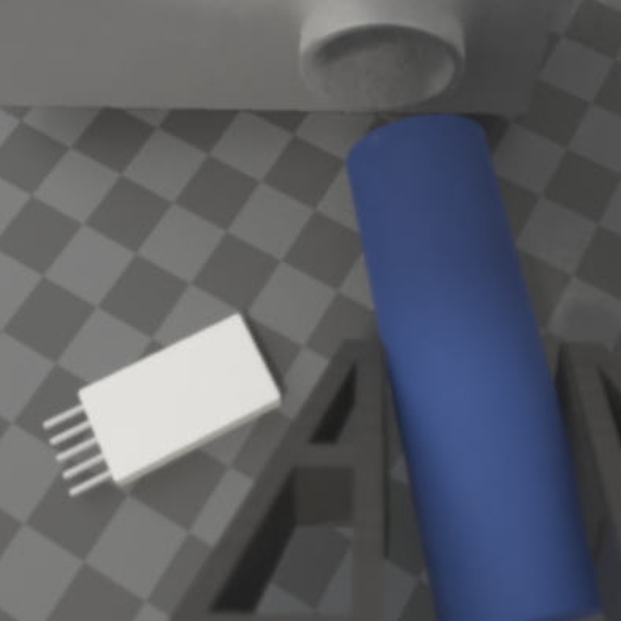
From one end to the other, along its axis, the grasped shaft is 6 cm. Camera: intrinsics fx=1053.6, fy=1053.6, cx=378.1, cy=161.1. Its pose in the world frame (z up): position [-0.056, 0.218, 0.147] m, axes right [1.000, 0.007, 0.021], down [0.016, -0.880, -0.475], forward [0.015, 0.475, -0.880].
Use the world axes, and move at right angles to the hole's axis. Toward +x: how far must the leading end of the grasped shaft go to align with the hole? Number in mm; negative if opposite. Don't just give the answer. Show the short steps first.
Move to the right ≈ -4.6 mm, along [1.00, 0.00, 0.04]
Move away from the viewer ≈ -2.5 mm, along [0.04, 0.00, -1.00]
x: -4.6 × 1.0 + -2.5 × 0.04 = -4.7 mm
=> -4.7
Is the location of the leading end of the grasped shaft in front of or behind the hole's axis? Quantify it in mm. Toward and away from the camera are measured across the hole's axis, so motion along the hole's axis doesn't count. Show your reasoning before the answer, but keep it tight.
Tip at (415,152), hole at (381,70)
Gap along the axis ≈ 11.5 mm
Pushed straight in, it lands at (414,80)
Its miss has a component of 9.9 px away from the viewer
Scale that way ≈ 3.95 px/mm
Offset = 9.9 / 3.95 = 2.5 mm
=> Behind, 2.5 mm
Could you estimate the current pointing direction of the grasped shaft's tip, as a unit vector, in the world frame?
[-0.19, 0.98, -0.01]
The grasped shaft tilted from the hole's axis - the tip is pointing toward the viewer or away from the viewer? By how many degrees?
0°
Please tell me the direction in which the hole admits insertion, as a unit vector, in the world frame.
[0.00, 1.00, 0.00]
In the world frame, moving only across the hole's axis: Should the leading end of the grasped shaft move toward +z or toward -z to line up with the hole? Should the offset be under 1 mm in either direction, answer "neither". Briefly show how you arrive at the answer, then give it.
Move to the right ≈ -4.6 mm, along [1.00, 0.00, 0.04]
Move away from the viewer ≈ -2.5 mm, along [0.04, 0.00, -1.00]
z: -4.6 × 0.04 + -2.5 × -1.0 = 2.3 mm
=> +z
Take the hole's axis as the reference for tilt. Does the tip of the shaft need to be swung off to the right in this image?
Yes.
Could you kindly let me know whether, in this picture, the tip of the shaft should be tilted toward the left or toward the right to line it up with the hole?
The tip should be tilted toward the right.
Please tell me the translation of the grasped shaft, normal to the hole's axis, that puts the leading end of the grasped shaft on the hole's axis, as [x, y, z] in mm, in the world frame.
[-4.7, 0.0, 2.3]
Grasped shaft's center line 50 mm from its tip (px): (506,535)
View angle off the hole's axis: 57°
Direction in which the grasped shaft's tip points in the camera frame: [-0.19, -0.86, 0.47]
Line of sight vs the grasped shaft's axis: 62°
